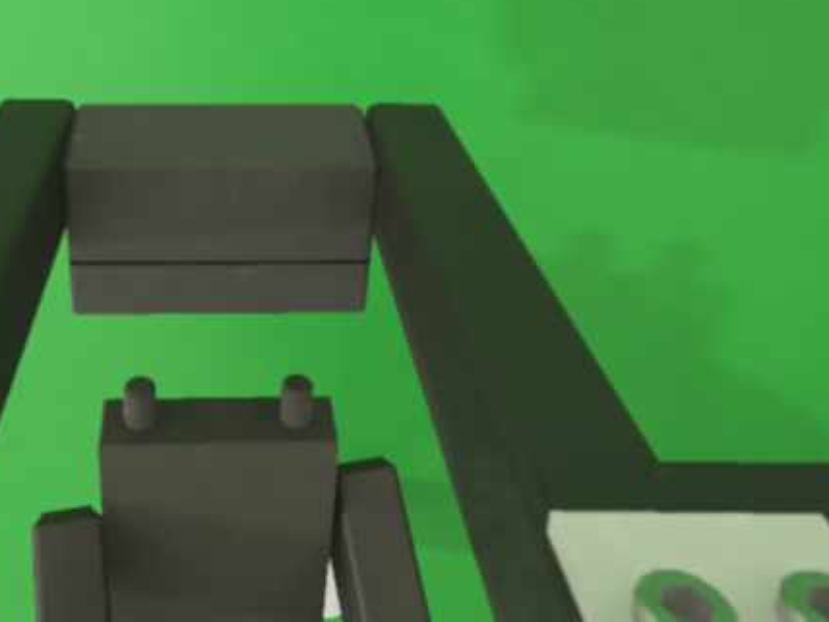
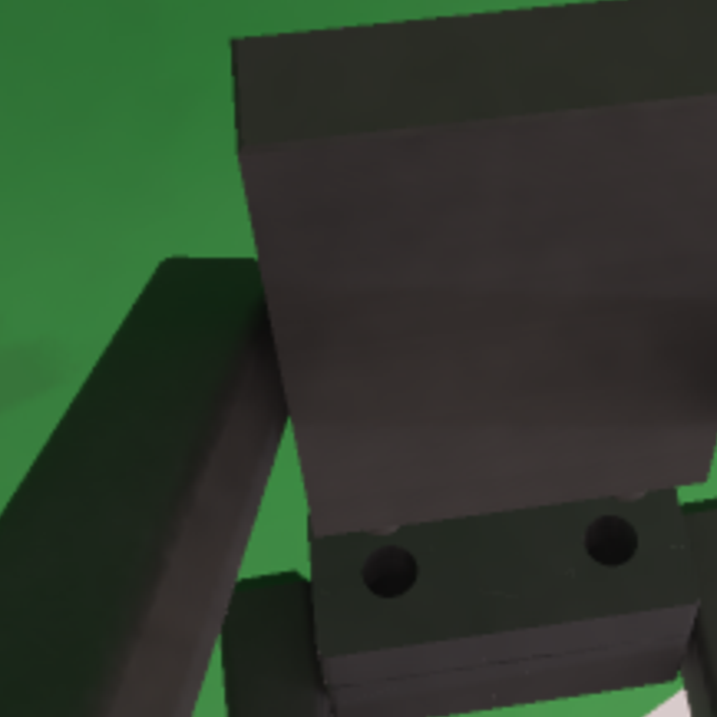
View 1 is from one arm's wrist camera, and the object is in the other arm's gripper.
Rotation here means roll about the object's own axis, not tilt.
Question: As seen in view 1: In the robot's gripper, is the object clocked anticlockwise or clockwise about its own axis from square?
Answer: Clockwise
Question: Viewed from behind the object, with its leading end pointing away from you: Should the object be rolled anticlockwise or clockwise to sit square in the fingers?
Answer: Clockwise
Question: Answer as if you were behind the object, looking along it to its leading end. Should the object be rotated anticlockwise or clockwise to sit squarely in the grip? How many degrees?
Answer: 10° clockwise
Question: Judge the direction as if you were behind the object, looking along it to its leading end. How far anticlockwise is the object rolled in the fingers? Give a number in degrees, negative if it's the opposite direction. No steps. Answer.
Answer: 10
